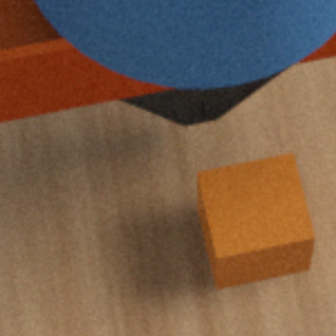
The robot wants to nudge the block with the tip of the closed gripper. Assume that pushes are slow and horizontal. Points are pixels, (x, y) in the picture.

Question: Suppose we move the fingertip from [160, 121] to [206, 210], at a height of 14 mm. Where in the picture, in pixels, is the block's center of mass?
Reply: [254, 222]

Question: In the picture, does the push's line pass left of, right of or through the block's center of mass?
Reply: Left of it

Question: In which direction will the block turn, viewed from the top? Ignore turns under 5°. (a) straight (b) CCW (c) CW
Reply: b
